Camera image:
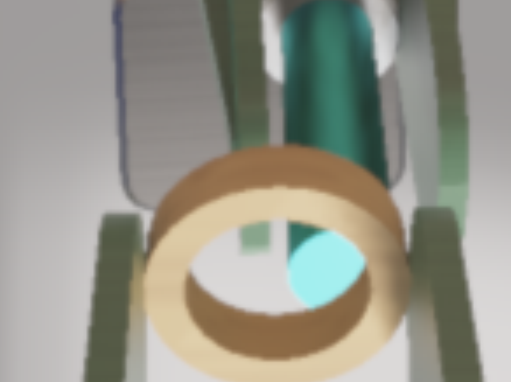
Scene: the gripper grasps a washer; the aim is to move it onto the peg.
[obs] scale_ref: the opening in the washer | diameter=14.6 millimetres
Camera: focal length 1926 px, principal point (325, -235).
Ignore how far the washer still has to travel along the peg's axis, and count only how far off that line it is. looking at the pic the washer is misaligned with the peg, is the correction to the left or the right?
to the right

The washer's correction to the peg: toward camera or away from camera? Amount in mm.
Away from camera, 9.5 mm.

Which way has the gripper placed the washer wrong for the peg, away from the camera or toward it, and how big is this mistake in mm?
Toward the camera, 9.5 mm.

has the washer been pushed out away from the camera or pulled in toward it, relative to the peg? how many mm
pulled in toward the camera, 9.5 mm
